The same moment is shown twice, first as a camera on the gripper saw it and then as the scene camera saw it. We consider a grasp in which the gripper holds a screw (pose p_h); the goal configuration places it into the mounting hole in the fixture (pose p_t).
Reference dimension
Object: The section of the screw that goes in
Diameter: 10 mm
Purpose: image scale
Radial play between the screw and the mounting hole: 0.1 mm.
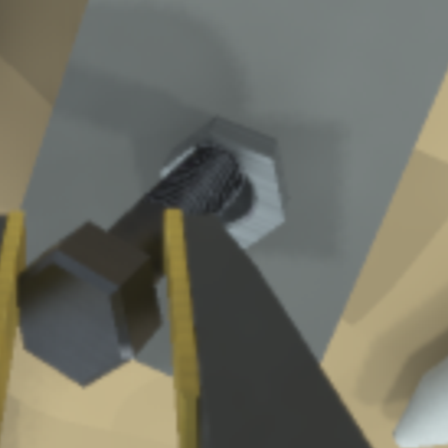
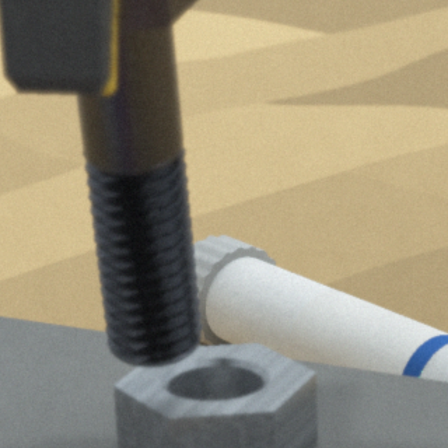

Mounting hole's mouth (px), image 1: (222, 195)
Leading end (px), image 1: (216, 171)
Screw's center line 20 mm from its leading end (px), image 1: (163, 224)
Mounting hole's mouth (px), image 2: (215, 379)
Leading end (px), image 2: (155, 341)
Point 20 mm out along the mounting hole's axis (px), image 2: (206, 194)
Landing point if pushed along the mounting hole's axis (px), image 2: (157, 379)
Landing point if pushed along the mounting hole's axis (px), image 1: (220, 160)
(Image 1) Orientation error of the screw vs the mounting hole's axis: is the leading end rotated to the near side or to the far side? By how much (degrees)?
Near side, 4 degrees
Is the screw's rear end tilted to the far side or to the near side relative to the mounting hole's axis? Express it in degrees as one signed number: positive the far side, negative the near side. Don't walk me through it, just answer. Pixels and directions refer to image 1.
4
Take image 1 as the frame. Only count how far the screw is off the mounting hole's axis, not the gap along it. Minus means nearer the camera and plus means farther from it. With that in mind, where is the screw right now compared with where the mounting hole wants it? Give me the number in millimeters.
-5.7 mm
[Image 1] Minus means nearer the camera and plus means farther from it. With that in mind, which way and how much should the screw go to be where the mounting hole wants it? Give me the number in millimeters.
+5.7 mm
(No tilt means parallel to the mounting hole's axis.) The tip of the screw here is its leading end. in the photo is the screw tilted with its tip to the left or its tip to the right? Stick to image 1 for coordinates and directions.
right
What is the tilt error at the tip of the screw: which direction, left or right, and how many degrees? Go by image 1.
Right, 13°
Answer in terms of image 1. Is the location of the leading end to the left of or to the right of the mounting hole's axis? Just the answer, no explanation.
Left
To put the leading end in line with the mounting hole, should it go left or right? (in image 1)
Right
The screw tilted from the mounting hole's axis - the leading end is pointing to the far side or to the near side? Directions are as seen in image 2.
Far side
